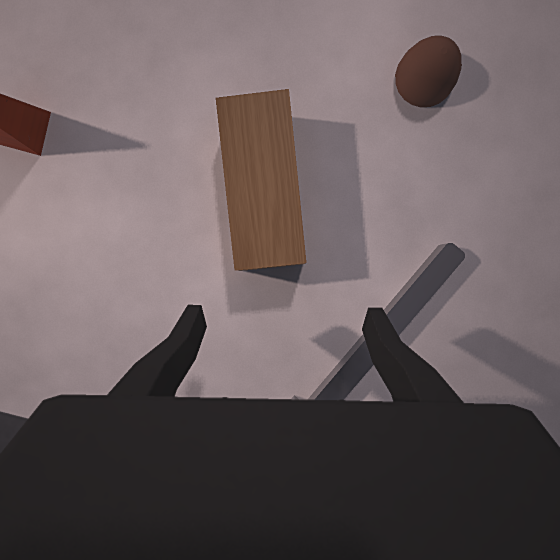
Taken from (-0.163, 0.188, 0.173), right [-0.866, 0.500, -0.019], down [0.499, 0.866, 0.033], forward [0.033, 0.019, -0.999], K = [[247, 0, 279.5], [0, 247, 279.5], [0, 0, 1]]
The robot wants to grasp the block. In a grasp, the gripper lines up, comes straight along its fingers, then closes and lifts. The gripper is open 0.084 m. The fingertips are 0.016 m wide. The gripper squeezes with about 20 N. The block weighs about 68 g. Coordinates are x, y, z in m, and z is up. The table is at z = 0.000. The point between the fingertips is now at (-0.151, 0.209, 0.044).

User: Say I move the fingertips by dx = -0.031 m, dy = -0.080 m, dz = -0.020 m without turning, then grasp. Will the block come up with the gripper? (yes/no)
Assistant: yes
